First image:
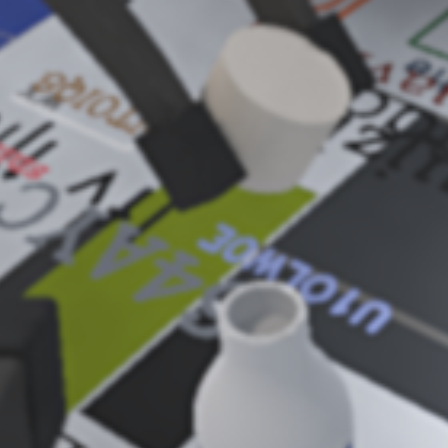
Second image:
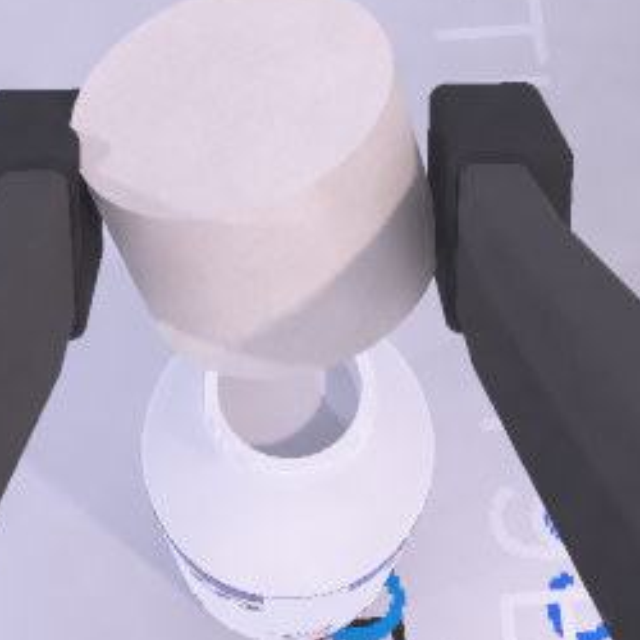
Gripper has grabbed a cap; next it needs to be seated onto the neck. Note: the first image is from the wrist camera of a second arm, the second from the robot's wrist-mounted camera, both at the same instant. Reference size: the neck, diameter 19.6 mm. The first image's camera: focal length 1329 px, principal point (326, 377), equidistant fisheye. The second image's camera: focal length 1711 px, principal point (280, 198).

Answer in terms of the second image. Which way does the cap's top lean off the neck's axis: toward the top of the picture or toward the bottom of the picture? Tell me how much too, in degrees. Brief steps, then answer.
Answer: Lower end at (292, 258)
10 mm back along its center line: (261, 179)
If it were straight, that would be at (293, 221)
The difference has a component of 47.1 px toward the top of the picture
At about 11.79 px/mm, that's 47.1 / 11.79 = 4.0 mm
Its top leans asin(4.0 / 10) = 24° that way, so its lower end points toward the bottom of the picture
=> 24° up
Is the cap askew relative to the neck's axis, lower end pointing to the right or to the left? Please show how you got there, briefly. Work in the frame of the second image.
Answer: Lower end at (292, 258)
10 mm back along its center line: (261, 179)
If it were straight, that would be at (293, 221)
The difference has a component of 31.5 px to the left
At about 12.46 px/mm, that's 31.5 / 12.46 = 2.5 mm
Its top leans asin(2.5 / 10) = 14° that way, so its lower end points to the right
=> right
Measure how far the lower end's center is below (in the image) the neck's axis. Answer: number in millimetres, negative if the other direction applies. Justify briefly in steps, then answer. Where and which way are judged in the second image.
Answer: Lower end at (292, 258), neck at (289, 386)
Gap along the axis ≈ 46.5 mm
Pushed straight on, it lands at (289, 380)
Its miss has a component of 5.9 px toward the top of the picture
Scale that way ≈ 8.86 px/mm
Offset = 5.9 / 8.86 = 0.7 mm
=> -0.7
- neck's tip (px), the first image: (262, 310)
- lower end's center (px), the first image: (246, 143)
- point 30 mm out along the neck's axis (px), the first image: (250, 206)
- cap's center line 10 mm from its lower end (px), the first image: (266, 109)
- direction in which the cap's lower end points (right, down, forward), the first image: [-0.43, 0.55, 0.72]
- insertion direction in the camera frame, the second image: [0.00, 0.32, 0.95]
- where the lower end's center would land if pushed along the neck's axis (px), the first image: (264, 312)
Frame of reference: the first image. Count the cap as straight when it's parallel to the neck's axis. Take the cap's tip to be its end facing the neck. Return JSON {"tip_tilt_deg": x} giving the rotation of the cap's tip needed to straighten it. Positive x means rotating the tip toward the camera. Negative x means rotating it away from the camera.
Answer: {"tip_tilt_deg": 8}
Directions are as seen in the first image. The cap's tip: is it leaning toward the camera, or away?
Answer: away
